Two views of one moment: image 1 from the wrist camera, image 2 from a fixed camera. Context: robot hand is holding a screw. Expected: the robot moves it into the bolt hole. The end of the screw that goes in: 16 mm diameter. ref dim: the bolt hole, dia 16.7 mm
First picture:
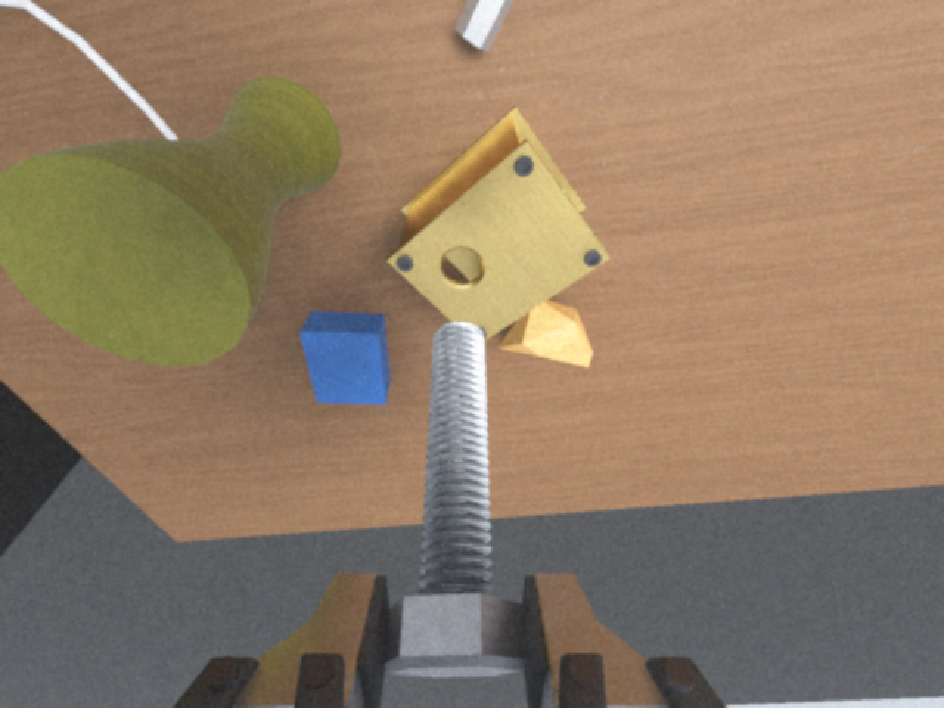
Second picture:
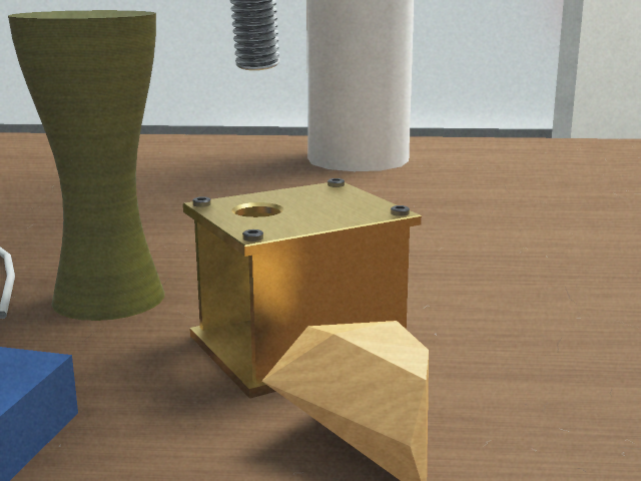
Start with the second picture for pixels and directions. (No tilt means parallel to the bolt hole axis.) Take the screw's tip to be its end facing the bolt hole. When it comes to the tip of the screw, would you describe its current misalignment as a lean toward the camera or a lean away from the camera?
Away
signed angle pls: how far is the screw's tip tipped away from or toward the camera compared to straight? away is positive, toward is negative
+11°
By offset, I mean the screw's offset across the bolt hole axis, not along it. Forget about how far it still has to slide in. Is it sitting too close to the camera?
No
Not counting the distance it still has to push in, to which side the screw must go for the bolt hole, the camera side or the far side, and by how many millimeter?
To the camera side, 4.7 mm.
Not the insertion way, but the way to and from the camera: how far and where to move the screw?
4.7 mm closer to the camera
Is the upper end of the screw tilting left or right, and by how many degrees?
Left, 3 degrees
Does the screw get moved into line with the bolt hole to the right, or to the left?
left
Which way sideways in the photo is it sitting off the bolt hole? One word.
right
